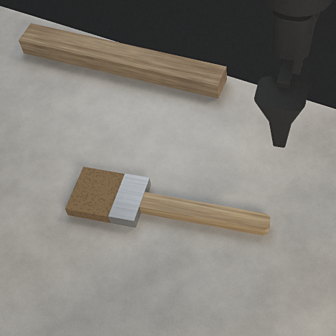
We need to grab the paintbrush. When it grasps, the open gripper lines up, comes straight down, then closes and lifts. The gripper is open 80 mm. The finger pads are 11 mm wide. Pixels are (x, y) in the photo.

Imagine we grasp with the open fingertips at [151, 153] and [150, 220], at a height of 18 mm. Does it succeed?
No
